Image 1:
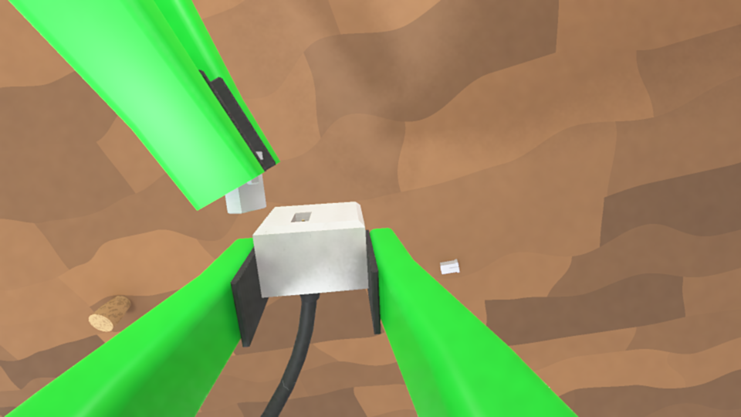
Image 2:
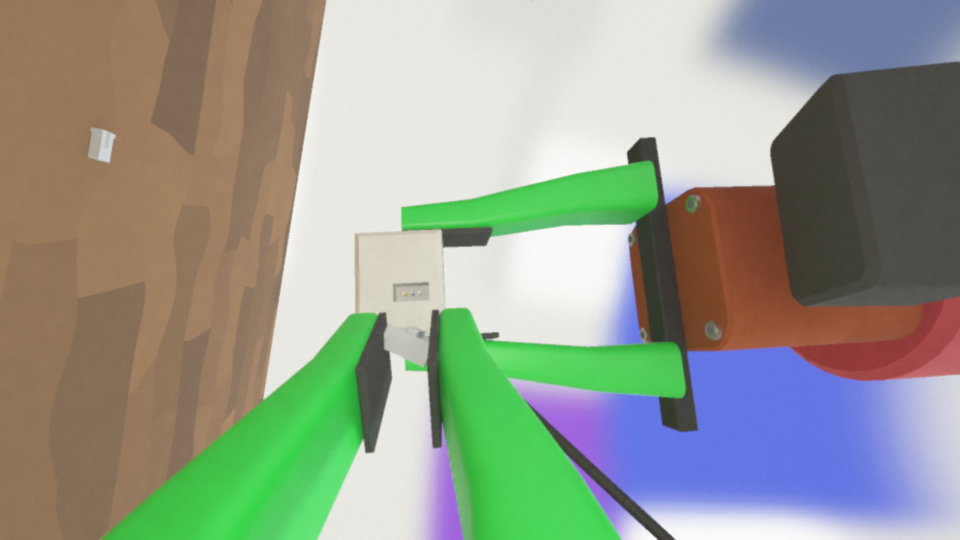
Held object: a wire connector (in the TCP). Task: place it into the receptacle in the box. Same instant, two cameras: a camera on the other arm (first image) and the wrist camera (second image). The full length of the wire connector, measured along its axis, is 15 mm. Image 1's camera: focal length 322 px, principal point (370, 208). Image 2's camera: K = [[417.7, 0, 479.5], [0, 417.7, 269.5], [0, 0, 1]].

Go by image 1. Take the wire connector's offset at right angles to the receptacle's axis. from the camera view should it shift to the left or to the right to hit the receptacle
to the right
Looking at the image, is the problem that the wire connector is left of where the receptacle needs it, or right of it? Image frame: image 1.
It's left of it.
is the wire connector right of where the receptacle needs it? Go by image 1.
no
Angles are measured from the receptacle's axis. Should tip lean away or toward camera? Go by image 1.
away
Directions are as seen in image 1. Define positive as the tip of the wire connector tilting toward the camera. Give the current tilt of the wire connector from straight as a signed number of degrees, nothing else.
7.3
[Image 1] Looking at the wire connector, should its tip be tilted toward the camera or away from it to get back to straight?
away
